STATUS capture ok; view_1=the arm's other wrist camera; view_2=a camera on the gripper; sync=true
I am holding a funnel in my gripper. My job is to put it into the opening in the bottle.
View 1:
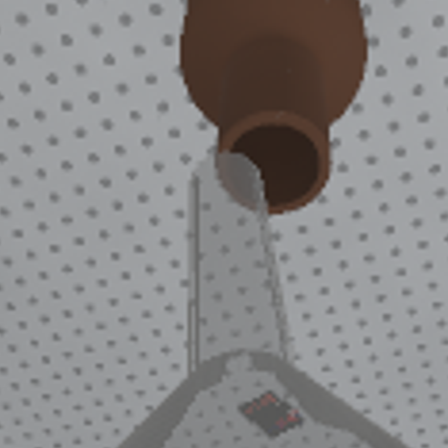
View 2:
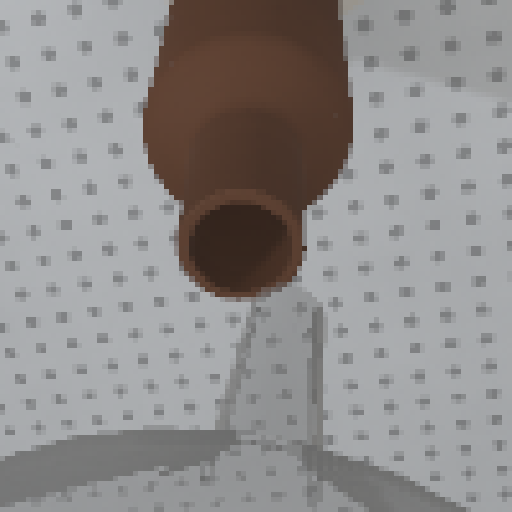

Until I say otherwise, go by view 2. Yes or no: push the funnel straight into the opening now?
No. Tilt the funnel's back end 4 degrees right and 6 degrees away from the camera, pivoting on its tip. Move the funnel 7 mm left and 5 mm toward the camera. Then guide it straight in.
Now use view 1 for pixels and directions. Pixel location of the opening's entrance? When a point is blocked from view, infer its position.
(273, 166)
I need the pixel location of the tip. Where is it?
(225, 181)
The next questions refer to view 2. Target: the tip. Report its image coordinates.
(286, 318)
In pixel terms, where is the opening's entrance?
(240, 247)
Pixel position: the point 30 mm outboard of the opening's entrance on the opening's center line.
(233, 371)
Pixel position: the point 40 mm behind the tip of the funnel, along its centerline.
(259, 490)
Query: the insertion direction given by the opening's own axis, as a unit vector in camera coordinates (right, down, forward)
[0.13, -0.54, 0.83]
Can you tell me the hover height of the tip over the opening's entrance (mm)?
11 mm
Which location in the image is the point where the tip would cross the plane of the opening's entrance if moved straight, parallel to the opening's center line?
(285, 276)
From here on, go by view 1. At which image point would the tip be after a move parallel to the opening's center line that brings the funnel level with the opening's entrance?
(228, 144)
